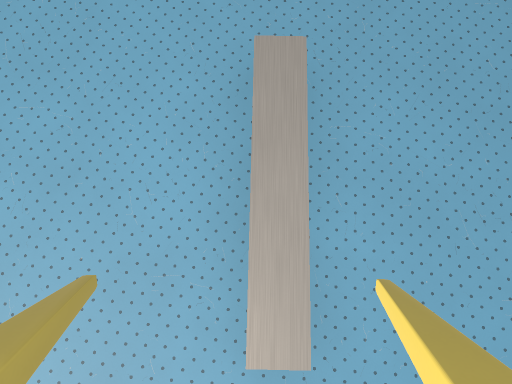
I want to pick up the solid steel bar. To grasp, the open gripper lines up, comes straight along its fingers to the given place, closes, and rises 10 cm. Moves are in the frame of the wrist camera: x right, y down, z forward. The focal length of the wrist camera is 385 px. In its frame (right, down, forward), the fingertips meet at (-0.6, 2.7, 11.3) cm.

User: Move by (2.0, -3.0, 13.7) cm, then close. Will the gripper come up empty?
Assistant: No.

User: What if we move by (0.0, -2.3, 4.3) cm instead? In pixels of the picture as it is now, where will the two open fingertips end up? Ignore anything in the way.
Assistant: (140, 198) and (342, 201)

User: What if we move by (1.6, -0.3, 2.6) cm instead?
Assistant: (169, 254) and (397, 258)

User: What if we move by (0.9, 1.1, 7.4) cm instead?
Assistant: (178, 267) and (347, 269)

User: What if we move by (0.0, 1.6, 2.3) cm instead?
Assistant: (124, 309) and (356, 313)

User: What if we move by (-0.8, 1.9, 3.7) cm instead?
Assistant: (116, 308) and (326, 311)
